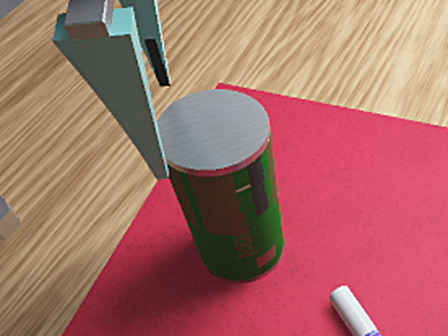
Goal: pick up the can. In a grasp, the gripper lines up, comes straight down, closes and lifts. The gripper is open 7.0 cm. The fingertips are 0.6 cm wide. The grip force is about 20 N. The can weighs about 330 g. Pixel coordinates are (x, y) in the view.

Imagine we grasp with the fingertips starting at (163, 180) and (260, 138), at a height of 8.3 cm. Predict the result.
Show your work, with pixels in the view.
Way in: clear.
The fingers overlap it by 3.9 cm from their tips.
Width at the pads: 6.1 cm
Once gripped, the pads press on it about 15° from head-on.
Weight: about 330 g
Center of mass: (229, 197), 1.6 cm horizontally from the middle of where it's gripped
The pads can hold that.
Answer: It's held firmly, and lifts cleanly.
